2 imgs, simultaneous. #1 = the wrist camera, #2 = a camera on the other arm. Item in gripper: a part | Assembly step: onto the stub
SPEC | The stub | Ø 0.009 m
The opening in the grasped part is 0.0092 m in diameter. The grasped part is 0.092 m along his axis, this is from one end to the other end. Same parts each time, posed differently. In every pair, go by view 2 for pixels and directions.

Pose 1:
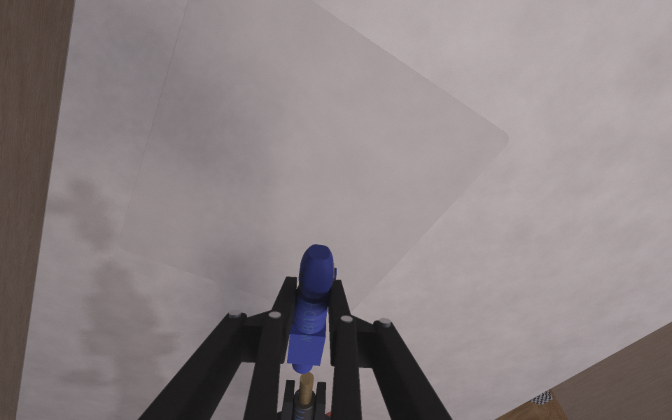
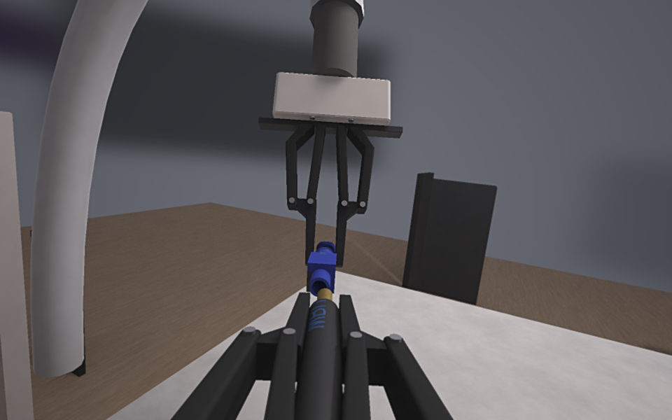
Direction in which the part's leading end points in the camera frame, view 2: [-0.02, 0.15, -0.99]

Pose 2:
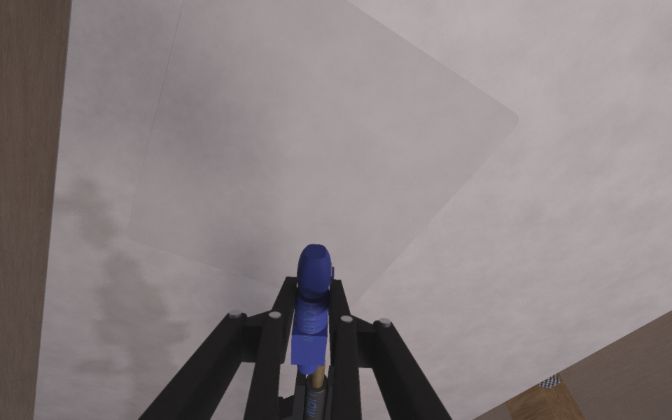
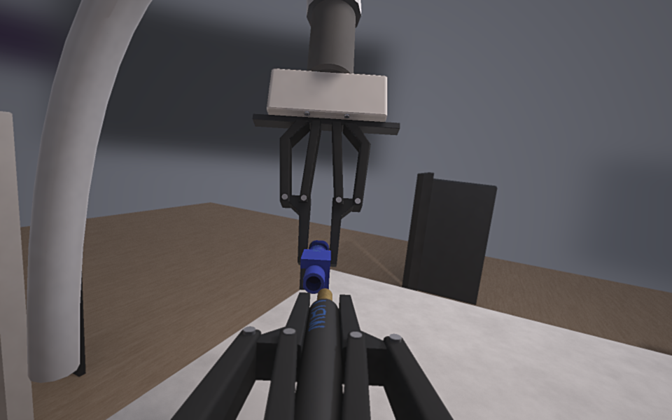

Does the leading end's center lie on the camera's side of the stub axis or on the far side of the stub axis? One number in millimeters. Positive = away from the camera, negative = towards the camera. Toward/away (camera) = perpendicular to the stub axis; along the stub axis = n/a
-5
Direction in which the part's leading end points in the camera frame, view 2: [0.01, 0.11, -0.99]

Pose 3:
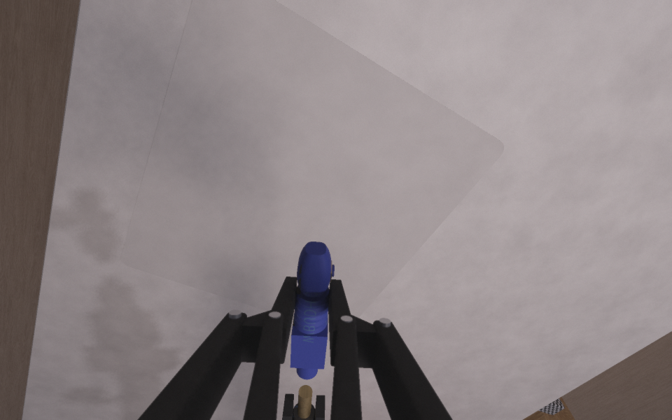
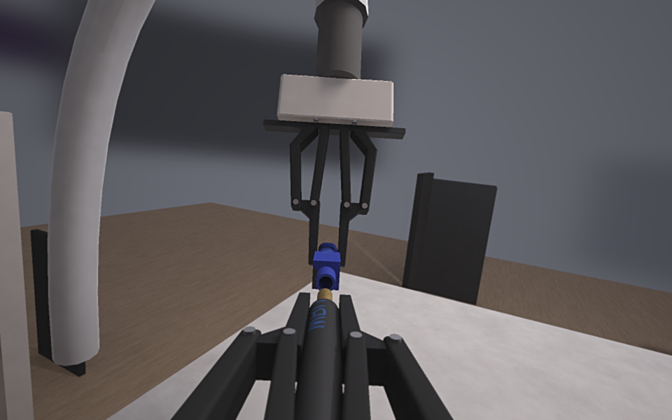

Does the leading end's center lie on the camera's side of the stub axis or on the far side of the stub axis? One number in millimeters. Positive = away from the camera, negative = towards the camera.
0
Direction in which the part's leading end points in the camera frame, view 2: [0.01, 0.11, -0.99]

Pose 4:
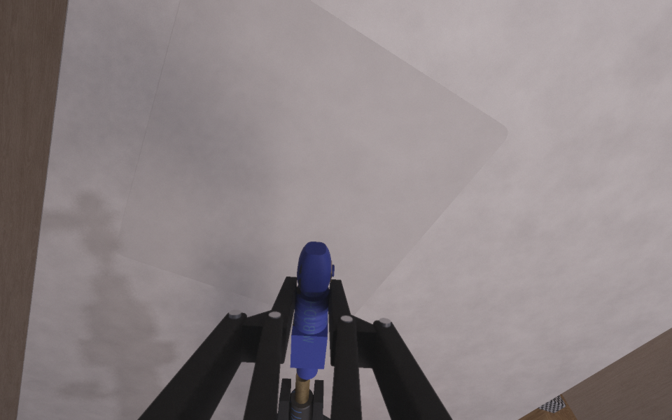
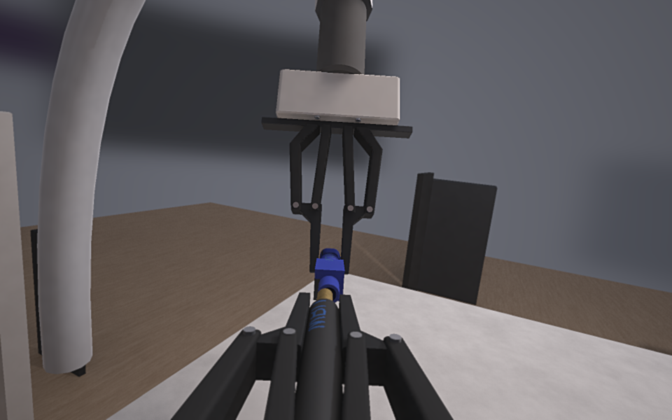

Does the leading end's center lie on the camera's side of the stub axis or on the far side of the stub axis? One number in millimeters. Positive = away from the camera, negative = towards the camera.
1
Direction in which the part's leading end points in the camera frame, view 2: [0.01, 0.11, -0.99]

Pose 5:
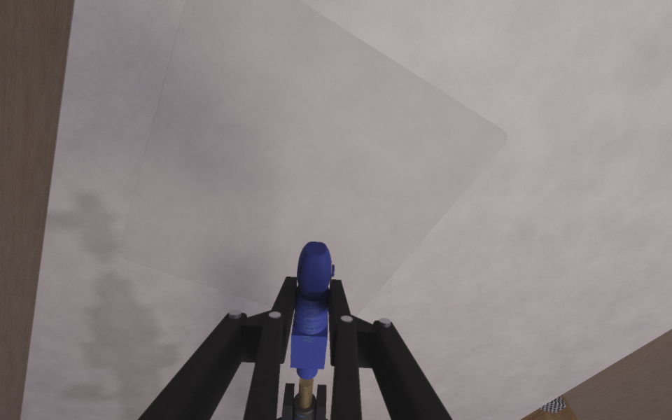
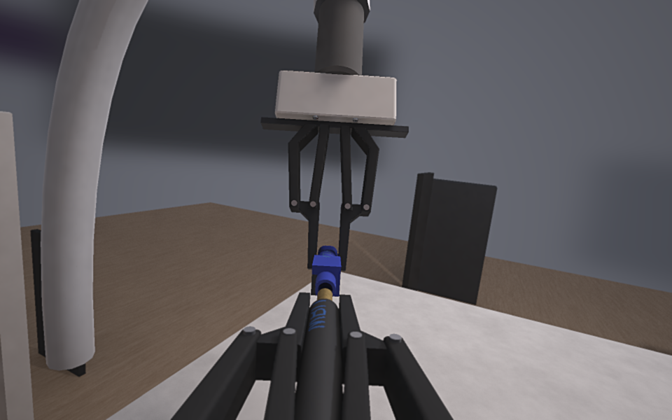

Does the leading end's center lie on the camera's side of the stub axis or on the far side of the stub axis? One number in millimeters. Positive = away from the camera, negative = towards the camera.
0
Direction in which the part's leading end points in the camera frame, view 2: [0.01, 0.11, -0.99]
